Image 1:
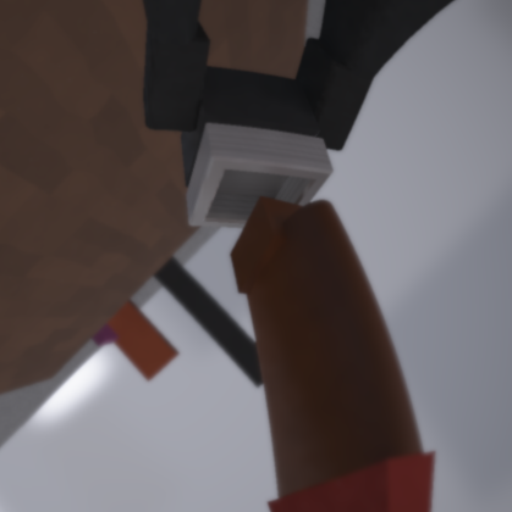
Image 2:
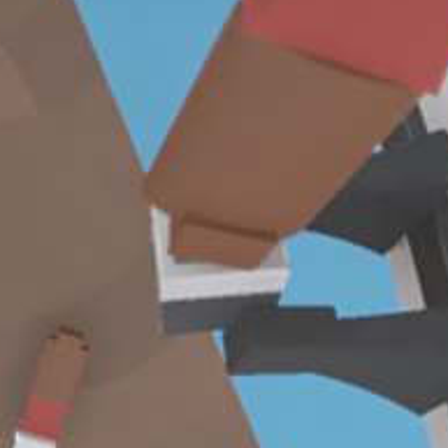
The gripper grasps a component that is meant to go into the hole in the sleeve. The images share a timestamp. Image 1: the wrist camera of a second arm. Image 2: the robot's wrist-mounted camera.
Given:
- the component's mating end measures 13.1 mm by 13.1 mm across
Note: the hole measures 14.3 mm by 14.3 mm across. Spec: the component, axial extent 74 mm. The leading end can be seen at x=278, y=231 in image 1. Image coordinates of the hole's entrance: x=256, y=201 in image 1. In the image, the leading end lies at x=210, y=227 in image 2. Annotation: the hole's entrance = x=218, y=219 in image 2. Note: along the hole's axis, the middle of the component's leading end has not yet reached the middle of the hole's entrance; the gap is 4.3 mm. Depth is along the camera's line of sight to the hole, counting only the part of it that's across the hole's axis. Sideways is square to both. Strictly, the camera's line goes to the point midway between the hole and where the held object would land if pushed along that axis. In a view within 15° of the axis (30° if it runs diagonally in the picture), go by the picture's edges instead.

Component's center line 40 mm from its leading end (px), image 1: x=341, y=481
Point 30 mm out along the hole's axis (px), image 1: x=279, y=387
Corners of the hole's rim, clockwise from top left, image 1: x=226, y=171, x=312, y=180, x=280, y=225, x=206, y=220
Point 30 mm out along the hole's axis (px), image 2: x=235, y=93
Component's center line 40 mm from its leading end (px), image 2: x=341, y=40
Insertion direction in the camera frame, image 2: [-0.07, 0.40, 0.91]
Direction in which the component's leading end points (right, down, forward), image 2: [-0.36, 0.41, 0.83]
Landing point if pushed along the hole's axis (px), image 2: x=208, y=241
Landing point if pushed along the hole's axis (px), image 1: x=273, y=208

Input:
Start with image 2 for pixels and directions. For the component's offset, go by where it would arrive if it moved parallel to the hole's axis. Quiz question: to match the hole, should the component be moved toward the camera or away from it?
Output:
Away from it

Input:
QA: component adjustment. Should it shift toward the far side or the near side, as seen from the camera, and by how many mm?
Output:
Far side, 4 mm

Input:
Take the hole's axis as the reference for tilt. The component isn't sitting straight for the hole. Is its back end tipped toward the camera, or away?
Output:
Away

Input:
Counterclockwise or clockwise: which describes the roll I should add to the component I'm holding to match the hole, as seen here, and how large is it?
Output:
Counterclockwise, 8°.

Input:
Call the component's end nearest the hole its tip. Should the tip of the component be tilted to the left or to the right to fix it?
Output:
The tip should be tilted to the right.

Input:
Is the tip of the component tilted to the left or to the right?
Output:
The tip is tilted to the left.

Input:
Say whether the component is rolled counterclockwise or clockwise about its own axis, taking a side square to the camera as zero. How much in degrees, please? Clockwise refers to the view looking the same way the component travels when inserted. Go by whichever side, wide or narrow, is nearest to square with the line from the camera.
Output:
Counterclockwise, 28°

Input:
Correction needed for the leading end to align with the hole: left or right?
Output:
Right

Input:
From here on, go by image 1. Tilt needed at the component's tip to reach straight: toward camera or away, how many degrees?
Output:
Toward, 16°

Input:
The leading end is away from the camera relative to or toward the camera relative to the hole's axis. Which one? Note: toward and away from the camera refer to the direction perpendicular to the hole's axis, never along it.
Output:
Away
